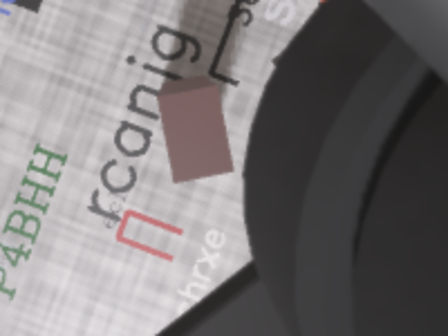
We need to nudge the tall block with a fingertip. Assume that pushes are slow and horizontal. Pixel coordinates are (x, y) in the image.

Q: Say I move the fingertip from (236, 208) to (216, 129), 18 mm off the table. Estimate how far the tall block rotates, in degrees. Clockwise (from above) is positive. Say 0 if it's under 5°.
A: -10
